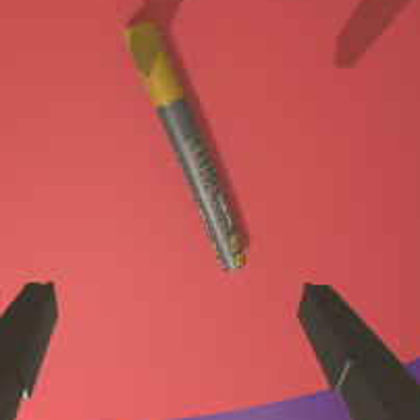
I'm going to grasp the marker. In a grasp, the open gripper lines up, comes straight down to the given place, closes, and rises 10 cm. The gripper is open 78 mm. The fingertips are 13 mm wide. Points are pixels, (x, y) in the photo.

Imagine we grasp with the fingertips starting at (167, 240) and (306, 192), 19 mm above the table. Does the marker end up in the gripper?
No.
